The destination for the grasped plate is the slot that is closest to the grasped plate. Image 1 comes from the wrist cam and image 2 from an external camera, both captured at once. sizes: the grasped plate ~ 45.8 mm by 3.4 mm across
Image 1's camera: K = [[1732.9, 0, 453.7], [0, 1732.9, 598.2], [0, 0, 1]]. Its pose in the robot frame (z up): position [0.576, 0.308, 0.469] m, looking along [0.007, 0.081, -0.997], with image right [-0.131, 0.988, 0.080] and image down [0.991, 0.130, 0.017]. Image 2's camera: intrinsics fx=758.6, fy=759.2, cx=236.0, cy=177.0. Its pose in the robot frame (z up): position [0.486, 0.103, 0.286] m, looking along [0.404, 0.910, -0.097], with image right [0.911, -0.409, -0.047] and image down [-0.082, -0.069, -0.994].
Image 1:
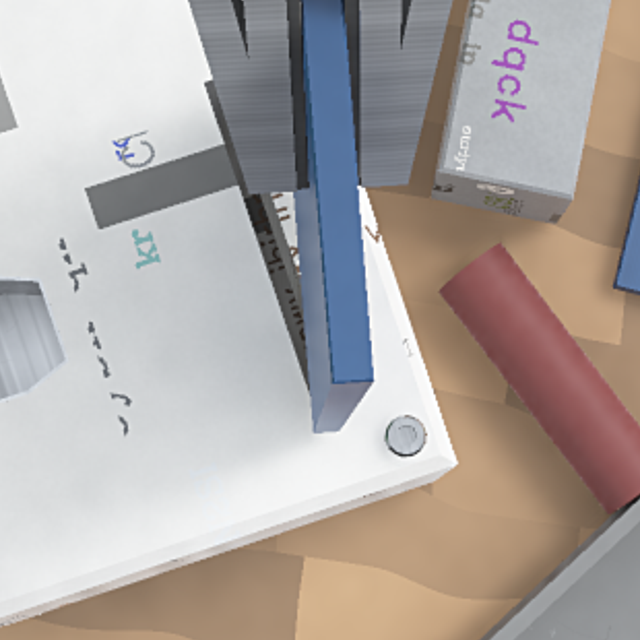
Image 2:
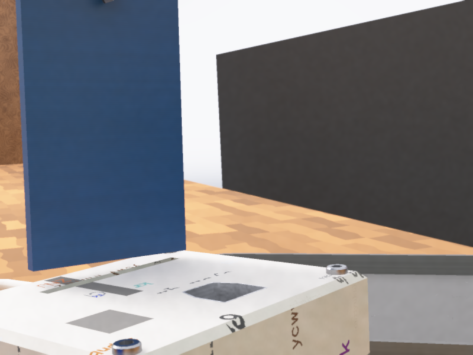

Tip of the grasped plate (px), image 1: [311, 254]
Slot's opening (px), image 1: [274, 248]
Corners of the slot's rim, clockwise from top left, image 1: [203, 82], [230, 73], [345, 412], [318, 421]
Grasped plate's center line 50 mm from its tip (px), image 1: [319, 180]
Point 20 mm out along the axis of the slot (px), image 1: [270, 217]
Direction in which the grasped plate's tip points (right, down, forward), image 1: [-0.10, -0.05, 0.99]
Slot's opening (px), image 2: [115, 273]
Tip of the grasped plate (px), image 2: [111, 259]
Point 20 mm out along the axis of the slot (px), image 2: [110, 199]
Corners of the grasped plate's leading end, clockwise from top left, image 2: [27, 270], [180, 249], [186, 250], [32, 271]
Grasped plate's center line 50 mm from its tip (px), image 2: [104, 74]
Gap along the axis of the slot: 2.9 mm
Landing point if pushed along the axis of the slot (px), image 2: [112, 270]
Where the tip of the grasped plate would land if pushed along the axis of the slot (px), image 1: [311, 258]
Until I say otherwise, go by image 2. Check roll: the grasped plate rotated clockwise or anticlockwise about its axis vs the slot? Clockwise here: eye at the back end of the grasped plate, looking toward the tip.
Clockwise
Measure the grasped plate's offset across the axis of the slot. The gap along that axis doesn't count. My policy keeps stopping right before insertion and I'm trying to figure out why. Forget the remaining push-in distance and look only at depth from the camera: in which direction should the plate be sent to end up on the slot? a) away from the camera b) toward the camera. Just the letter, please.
b
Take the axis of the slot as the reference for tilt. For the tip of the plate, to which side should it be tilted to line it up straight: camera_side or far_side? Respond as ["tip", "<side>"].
["tip", "far_side"]
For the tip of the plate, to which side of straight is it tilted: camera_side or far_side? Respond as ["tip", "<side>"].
["tip", "camera_side"]
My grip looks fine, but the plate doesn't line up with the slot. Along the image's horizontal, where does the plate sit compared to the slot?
To the left of it.
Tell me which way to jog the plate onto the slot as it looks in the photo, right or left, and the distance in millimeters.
Right, 0.6 millimeters
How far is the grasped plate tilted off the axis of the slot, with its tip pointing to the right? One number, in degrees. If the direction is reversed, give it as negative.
-1
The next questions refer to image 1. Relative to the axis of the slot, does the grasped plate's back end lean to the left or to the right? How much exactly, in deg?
Right, 1 degree
